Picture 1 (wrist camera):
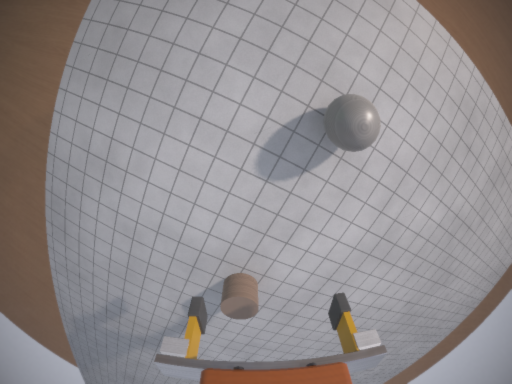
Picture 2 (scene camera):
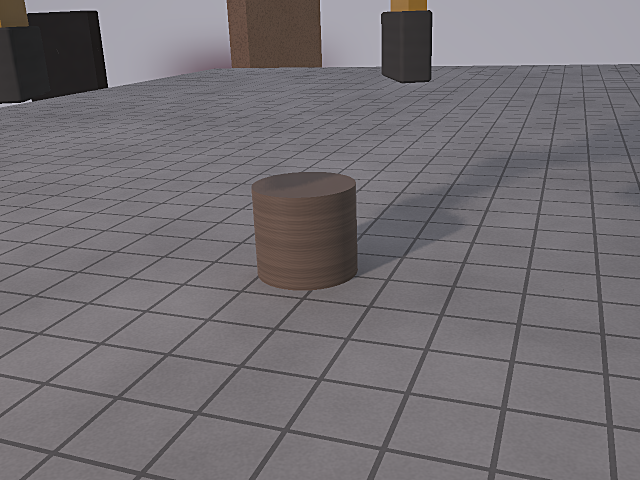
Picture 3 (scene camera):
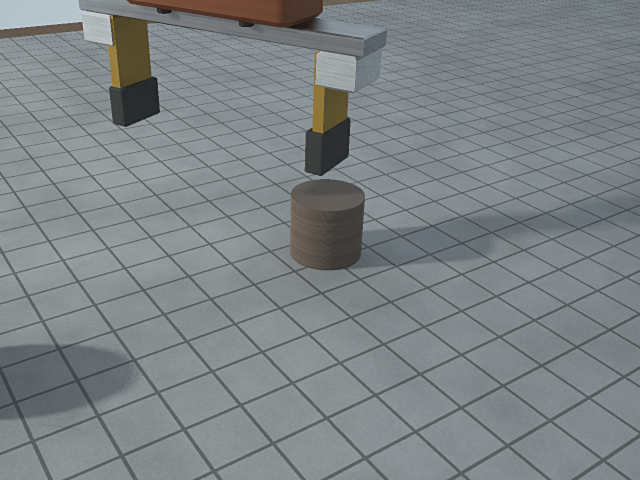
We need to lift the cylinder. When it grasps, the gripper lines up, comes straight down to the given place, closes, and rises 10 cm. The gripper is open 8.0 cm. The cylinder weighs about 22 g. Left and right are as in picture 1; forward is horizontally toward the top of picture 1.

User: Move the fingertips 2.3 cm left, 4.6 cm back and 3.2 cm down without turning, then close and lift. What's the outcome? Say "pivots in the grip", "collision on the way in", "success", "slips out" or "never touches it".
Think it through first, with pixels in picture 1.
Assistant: Open fingertips: [192, 310] and [284, 311]
Their height above the table: 3.2 cm
Way in: clear.
Between the pads: nothing. They close 0.3 cm short of it.
Answer: never touches it

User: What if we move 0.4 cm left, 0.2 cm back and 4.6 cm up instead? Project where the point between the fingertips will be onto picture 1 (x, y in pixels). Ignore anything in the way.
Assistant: [266, 376]
